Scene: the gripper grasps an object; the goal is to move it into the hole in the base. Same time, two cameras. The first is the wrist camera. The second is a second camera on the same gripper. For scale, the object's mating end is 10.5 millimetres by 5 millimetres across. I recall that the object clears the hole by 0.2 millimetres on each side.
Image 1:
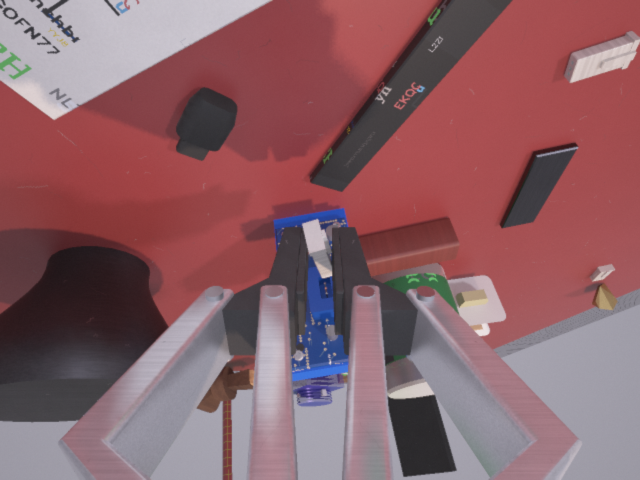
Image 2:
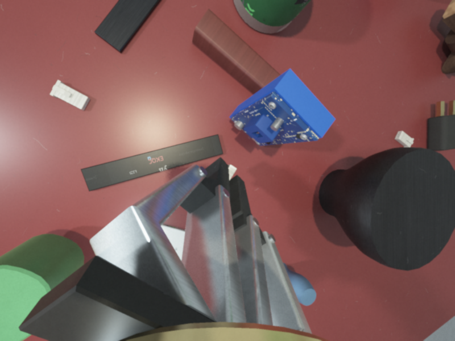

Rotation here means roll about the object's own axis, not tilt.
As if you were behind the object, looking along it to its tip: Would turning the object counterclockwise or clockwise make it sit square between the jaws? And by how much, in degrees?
clockwise, 12.2°
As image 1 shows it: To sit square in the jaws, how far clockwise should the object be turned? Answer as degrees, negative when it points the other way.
12.2
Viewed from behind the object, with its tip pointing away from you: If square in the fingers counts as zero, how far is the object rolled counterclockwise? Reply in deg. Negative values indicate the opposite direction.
12.2
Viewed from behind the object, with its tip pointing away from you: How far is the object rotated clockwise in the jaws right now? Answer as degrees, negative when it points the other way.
-12.2
